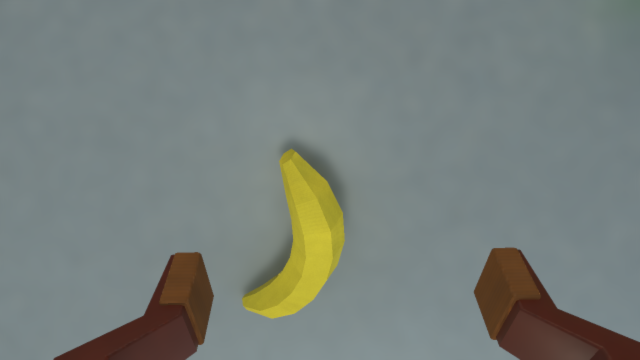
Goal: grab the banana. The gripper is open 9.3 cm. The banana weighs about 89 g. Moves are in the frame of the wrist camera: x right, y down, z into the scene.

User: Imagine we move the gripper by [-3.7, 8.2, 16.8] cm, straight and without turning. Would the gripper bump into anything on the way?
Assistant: No

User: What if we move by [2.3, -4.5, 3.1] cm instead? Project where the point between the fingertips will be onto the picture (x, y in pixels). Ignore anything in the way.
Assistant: [395, 149]

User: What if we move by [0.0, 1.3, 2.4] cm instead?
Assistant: [341, 291]

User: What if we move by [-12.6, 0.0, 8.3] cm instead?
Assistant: [107, 237]

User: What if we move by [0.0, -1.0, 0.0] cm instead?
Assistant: [345, 244]
